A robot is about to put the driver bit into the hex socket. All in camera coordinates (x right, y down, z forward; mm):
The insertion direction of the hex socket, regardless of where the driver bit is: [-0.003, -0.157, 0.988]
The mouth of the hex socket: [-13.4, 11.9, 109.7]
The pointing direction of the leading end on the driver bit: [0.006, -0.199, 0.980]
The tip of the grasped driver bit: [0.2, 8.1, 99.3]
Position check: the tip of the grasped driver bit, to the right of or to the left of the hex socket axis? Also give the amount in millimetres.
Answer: 13.6 mm right
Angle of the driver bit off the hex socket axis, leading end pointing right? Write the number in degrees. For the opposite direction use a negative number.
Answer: 1
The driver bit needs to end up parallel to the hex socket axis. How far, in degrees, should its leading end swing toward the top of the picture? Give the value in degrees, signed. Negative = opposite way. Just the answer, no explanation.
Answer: -2
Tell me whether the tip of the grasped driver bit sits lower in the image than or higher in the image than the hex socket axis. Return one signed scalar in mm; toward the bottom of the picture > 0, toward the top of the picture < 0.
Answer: -5.4
